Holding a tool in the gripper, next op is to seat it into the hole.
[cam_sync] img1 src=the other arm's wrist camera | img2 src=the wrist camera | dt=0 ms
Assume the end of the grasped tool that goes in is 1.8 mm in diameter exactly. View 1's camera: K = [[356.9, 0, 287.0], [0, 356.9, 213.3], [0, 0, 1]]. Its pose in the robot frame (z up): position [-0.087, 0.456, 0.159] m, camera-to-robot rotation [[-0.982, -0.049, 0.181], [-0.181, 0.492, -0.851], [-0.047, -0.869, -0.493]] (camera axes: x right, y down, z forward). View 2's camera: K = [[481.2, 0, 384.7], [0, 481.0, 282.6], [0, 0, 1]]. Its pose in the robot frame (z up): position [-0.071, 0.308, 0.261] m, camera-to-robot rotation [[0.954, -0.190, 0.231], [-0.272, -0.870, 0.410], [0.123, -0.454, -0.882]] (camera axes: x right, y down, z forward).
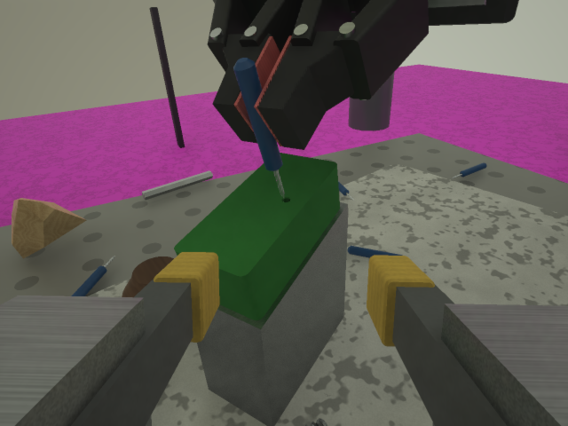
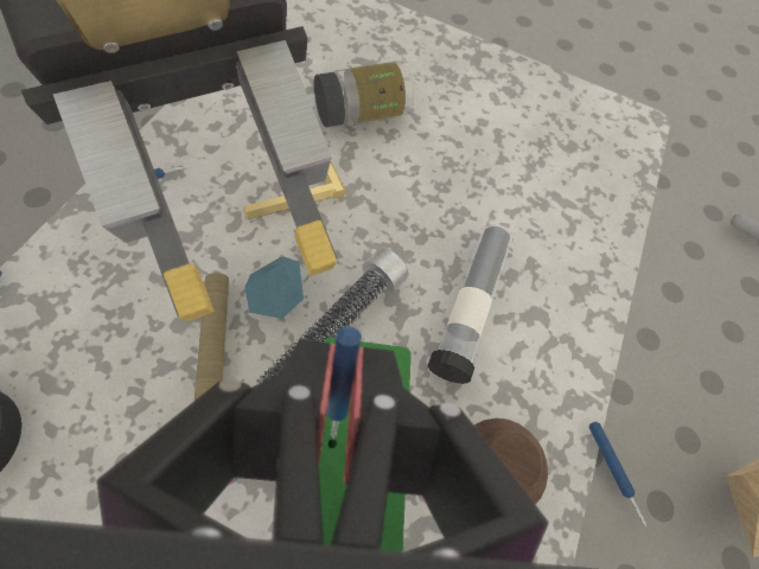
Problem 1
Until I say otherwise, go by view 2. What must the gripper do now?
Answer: Swing the tool's rear end 7° towards the camera, pivoting on its tip. Move the tool 1.3 mm towards the camera. Then push it straight in.
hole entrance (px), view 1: (286, 199)
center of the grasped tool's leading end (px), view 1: (284, 198)
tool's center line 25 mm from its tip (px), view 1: (268, 146)
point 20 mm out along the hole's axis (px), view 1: (278, 156)
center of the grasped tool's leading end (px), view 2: (333, 438)
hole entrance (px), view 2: (332, 443)
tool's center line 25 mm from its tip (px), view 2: (339, 397)
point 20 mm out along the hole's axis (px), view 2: (335, 419)
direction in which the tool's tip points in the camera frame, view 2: [-0.15, 0.70, 0.69]
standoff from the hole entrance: 1.5 mm
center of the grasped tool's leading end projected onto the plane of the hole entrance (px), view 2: (333, 439)
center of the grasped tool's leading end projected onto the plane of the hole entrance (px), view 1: (284, 201)
